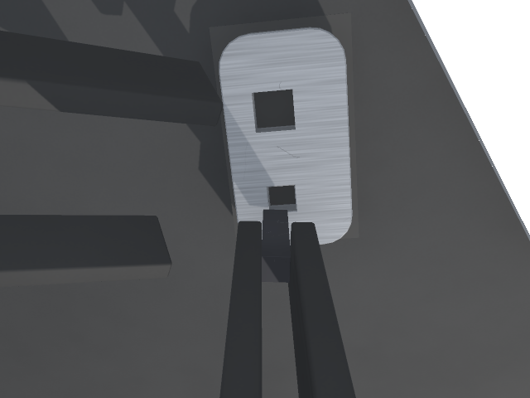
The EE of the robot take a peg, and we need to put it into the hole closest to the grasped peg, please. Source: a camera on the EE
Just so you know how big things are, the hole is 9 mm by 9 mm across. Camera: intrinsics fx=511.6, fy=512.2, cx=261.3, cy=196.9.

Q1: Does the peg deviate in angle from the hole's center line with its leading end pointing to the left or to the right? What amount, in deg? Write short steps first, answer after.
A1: Leading end at (274, 220)
30 mm back along its center line: (275, 264)
If it were straight, that would be at (270, 263)
The difference has a component of 4.9 px to the right
At about 3.64 px/mm, that's 4.9 / 3.64 = 1.3 mm
Its back end leans asin(1.3 / 30) = 2° that way, so its leading end points to the left
So: left, 2 degrees
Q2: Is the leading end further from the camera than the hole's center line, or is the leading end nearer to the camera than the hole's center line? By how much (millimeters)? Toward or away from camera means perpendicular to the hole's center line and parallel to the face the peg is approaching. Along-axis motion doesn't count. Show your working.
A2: Leading end at (274, 220), hole at (281, 199)
Gap along the axis ≈ 3.9 mm
Pushed straight in, it lands at (275, 215)
Its miss has a component of 17.3 px further from the camera
Scale that way ≈ 2.78 px/mm
Offset = 17.3 / 2.78 = 6.2 mm
So: further, 6.2 mm
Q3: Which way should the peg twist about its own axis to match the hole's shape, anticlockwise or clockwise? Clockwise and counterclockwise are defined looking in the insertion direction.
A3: anticlockwise
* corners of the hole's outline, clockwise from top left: (266, 187), (294, 185), (296, 210), (269, 212)
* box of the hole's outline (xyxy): [266, 185, 296, 212]
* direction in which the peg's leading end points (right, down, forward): [0.02, -0.36, 0.93]
